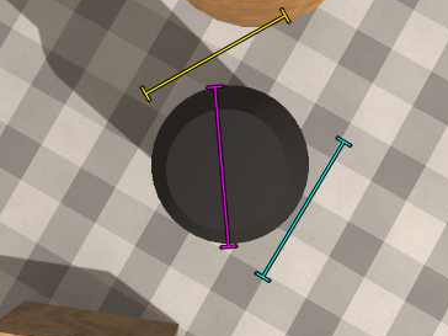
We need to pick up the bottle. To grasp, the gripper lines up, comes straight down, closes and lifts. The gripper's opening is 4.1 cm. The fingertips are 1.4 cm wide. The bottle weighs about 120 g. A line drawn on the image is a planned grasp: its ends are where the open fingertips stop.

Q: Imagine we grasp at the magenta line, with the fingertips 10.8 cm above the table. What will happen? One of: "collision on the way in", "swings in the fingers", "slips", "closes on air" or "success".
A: success
